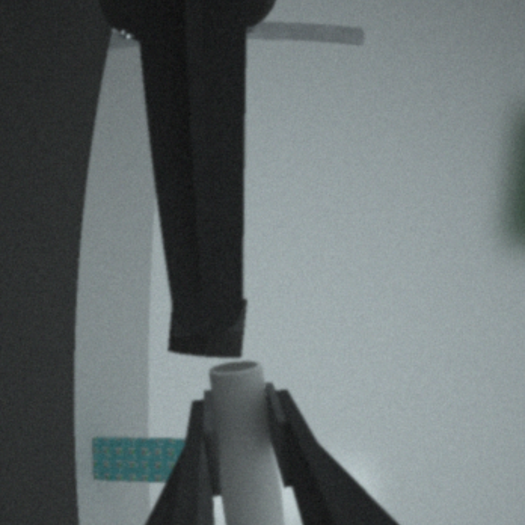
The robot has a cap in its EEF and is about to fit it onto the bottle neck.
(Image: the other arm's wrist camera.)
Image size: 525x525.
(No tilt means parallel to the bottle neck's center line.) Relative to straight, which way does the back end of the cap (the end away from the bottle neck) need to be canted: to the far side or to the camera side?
Camera side
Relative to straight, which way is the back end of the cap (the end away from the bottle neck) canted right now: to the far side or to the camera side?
Far side
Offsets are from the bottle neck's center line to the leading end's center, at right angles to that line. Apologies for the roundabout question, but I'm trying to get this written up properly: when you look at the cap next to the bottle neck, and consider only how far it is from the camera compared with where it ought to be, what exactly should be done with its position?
Move it closer to the camera
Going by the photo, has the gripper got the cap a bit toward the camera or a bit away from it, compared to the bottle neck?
A bit away from the camera, 5 mm.
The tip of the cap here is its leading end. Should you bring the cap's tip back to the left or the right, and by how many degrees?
The right, 13°
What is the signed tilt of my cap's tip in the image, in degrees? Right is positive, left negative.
-13°
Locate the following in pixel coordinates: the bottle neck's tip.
(235, 366)
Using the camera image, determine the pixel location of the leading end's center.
(204, 353)
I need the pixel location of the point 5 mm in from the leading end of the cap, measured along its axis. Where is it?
(206, 337)
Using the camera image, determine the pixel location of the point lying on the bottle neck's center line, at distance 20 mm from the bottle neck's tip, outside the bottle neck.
(227, 300)
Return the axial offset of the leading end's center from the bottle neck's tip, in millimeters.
4 mm
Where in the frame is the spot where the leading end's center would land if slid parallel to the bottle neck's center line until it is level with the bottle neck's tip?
(206, 367)
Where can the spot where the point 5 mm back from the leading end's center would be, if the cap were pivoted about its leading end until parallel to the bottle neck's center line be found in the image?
(202, 337)
